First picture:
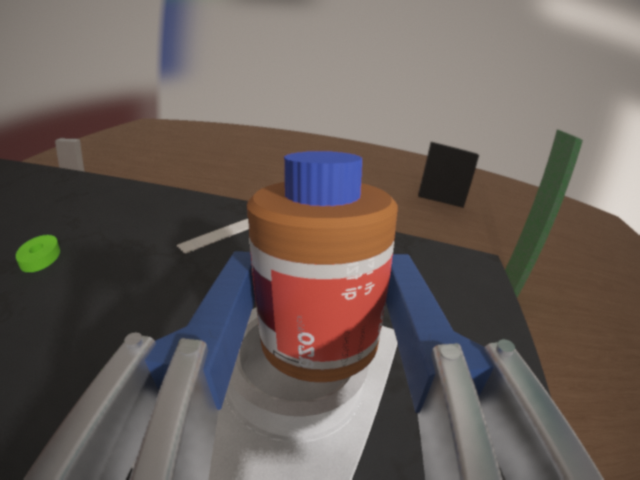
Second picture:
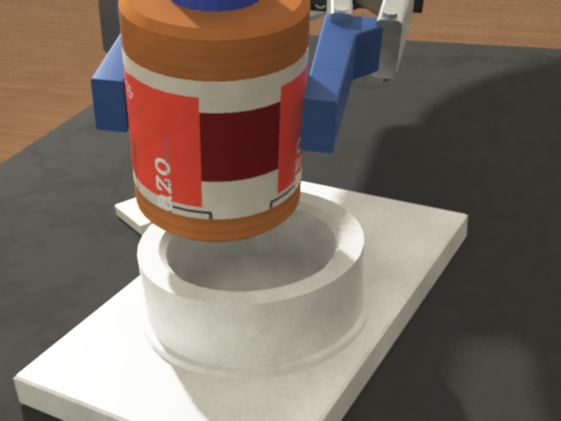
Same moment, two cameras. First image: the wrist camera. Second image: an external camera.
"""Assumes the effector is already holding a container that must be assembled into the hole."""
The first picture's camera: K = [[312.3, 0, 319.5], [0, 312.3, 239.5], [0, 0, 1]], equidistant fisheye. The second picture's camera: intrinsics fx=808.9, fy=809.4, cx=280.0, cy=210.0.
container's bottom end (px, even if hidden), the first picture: (319, 341)
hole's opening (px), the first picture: (295, 350)
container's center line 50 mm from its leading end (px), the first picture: (321, 226)
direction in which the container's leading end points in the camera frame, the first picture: [-0.01, 0.91, 0.41]
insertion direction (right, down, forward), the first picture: [-0.11, 0.85, 0.51]
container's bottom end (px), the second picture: (218, 196)
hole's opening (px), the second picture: (250, 239)
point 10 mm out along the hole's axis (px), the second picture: (248, 209)
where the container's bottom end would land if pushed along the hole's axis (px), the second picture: (222, 232)
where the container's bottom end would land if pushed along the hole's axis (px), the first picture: (316, 359)
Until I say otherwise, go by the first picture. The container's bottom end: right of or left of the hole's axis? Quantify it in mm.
right, 9.5 mm
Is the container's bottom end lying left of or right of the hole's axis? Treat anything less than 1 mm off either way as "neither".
right
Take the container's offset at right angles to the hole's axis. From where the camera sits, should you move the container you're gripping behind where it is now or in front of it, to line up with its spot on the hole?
Behind
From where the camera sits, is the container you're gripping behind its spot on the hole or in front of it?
In front
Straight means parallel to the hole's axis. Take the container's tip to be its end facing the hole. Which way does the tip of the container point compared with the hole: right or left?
Right
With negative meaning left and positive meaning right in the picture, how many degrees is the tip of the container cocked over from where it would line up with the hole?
6.1°
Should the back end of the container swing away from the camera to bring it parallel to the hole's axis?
no
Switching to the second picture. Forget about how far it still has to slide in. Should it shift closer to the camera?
Yes
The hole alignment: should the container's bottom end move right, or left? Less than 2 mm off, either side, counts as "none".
right
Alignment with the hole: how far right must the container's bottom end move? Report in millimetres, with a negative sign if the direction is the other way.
+8.2
